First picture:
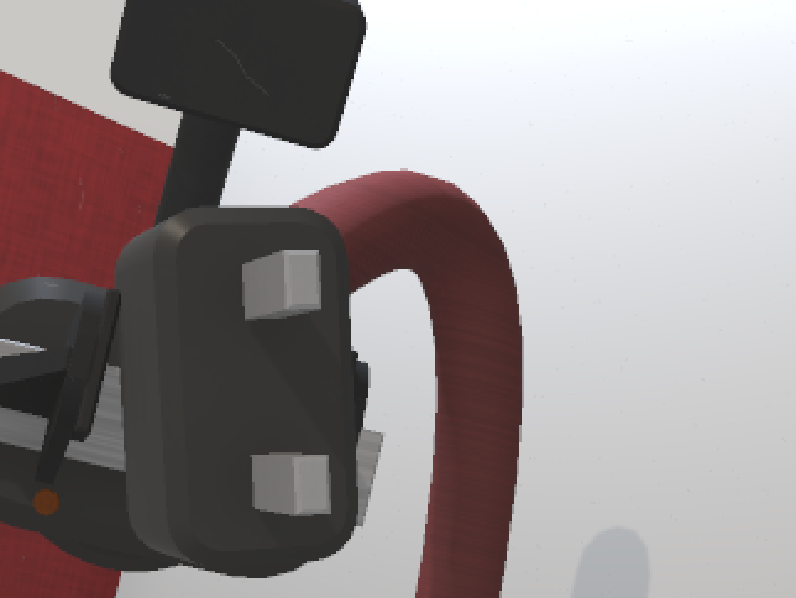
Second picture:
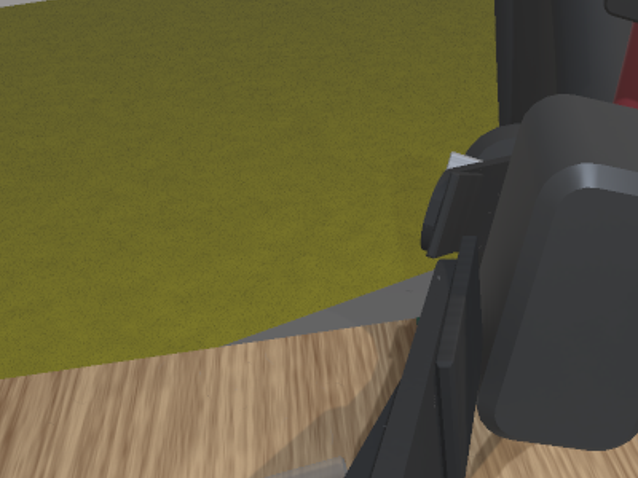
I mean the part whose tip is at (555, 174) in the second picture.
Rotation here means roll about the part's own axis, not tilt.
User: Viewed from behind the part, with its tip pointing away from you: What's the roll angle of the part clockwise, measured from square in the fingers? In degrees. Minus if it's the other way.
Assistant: 16
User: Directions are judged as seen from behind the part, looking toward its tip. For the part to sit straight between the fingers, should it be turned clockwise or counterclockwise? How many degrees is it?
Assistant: Counterclockwise, 16°
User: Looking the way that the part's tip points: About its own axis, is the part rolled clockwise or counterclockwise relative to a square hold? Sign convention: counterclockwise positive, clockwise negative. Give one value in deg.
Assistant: -16
